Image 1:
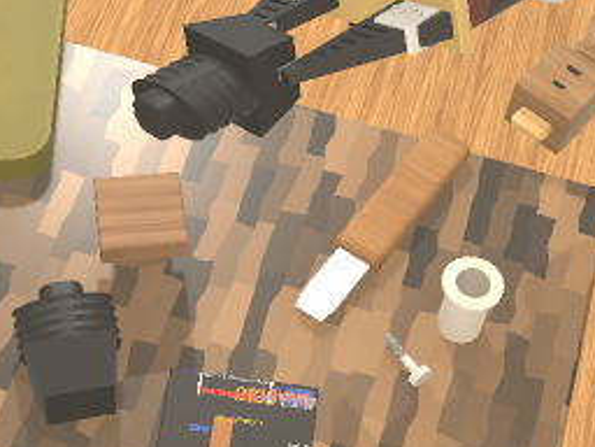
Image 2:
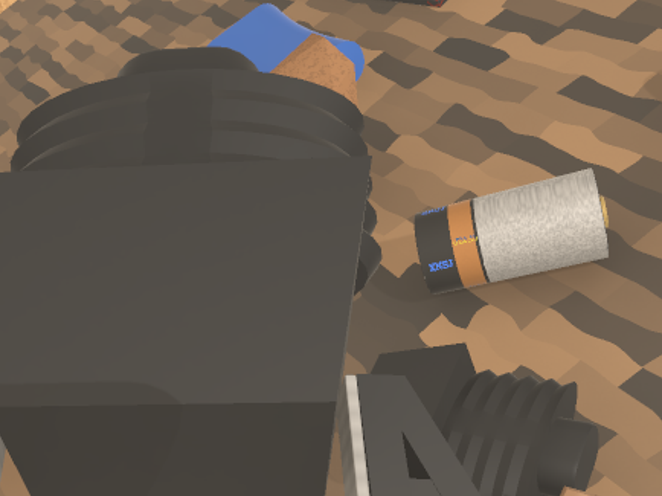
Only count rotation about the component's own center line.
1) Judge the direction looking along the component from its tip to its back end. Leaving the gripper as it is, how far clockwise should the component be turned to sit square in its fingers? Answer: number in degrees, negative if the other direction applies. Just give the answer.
-6
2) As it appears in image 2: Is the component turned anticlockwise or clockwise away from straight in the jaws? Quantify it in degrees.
Anticlockwise, 6°
